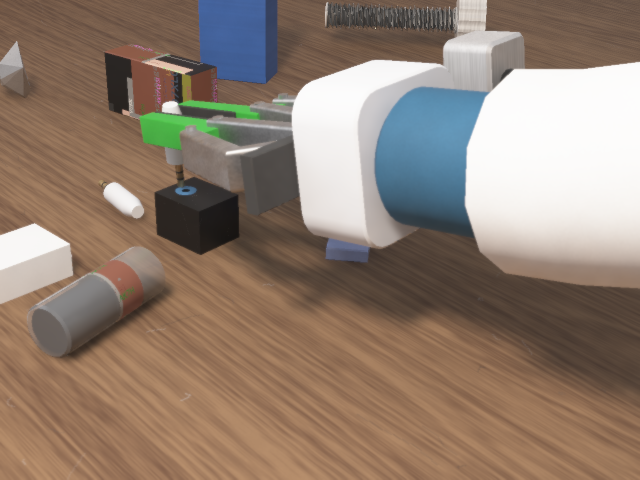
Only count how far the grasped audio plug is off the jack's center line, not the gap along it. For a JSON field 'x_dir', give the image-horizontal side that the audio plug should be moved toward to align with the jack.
right

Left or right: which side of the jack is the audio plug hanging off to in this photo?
left

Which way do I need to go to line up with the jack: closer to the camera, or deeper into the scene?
Closer to the camera.

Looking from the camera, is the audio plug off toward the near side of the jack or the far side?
Far side

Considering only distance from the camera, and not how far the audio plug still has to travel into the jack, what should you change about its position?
Move it closer to the camera

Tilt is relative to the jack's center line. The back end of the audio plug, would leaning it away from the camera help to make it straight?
Yes

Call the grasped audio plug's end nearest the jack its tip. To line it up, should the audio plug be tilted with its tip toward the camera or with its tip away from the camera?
Tilt it 5° with its tip toward the camera.

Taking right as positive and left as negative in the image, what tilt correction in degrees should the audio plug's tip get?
-5°
